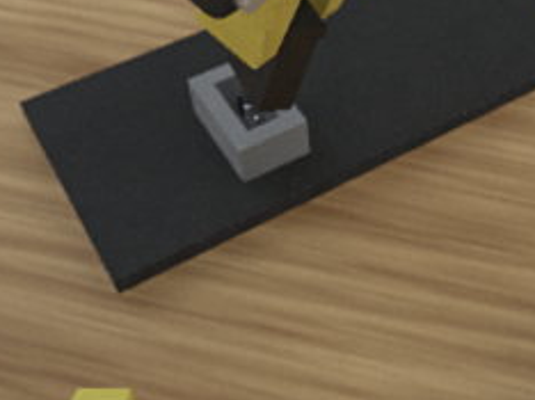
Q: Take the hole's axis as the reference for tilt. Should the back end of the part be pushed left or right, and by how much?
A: Left, 22°

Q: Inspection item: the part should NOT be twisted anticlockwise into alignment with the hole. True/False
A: False

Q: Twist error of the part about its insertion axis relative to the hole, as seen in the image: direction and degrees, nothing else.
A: clockwise 4°

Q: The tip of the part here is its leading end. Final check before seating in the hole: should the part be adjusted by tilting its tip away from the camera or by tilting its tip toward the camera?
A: It should be adjusted by tilting its tip 5° away from the camera.

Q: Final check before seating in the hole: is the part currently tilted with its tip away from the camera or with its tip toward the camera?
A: It is tilted with its tip 5° toward the camera.

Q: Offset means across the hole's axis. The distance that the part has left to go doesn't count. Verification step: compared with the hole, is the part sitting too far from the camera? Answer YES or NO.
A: NO

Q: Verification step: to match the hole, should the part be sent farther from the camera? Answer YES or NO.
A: YES

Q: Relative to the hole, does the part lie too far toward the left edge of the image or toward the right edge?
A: It lies too far toward the right edge.

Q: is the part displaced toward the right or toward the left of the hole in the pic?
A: toward the right

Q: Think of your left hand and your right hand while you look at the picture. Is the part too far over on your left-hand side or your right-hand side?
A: It's too far over on the right-hand side.
